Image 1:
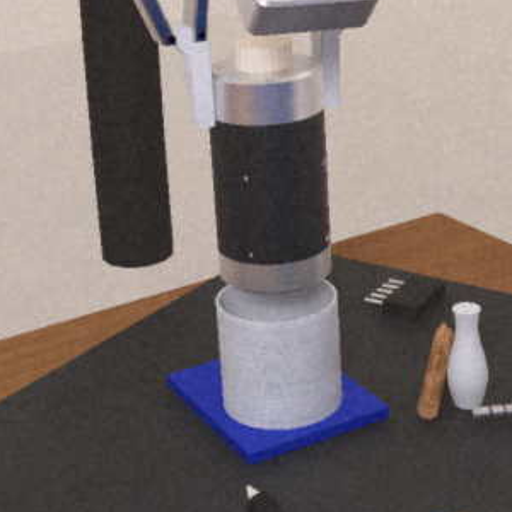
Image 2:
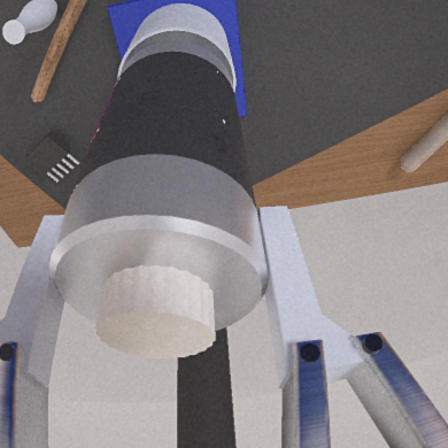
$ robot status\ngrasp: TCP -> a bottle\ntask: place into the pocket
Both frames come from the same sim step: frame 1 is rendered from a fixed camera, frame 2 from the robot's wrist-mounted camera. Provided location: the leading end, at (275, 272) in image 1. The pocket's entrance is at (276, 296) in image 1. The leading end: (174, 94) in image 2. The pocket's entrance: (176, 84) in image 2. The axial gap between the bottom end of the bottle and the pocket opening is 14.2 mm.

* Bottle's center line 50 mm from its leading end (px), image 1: (270, 182)
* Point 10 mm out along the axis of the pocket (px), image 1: (275, 279)
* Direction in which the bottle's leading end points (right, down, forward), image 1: [0.05, 0.96, 0.28]
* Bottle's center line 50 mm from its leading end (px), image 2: (168, 153)
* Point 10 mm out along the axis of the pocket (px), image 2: (175, 92)
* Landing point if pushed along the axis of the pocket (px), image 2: (176, 82)
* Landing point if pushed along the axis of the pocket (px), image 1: (277, 297)
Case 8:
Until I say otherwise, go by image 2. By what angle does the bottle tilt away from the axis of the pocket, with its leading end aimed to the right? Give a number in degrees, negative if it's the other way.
0
